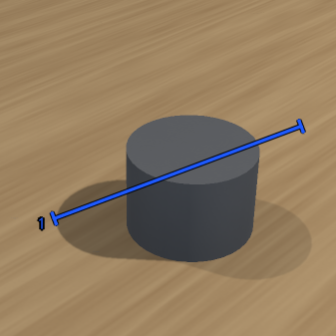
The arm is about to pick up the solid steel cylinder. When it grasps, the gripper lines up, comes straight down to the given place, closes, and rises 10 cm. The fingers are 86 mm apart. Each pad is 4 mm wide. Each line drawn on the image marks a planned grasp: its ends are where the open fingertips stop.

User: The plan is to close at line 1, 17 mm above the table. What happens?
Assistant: It's held firmly, and lifts cleanly.
